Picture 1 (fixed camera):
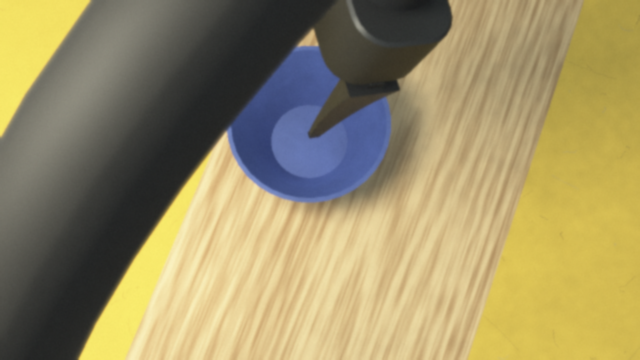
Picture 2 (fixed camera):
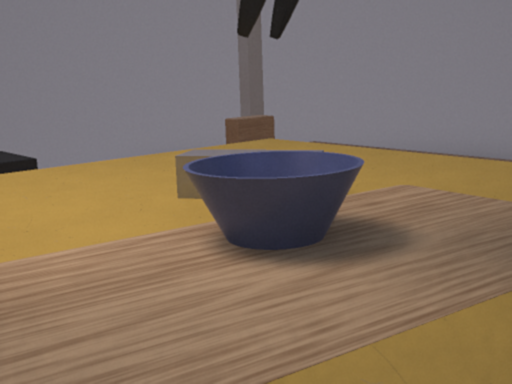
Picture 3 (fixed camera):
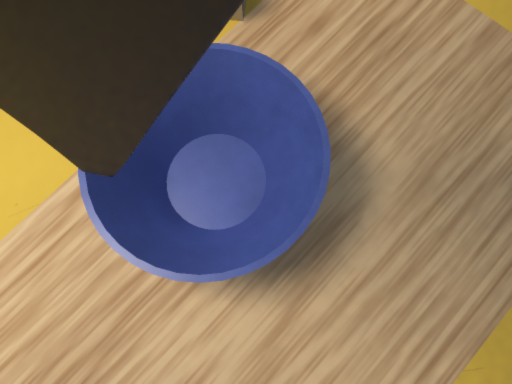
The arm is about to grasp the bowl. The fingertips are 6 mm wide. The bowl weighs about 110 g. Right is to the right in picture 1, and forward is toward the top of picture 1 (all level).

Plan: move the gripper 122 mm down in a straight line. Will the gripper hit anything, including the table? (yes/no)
yes
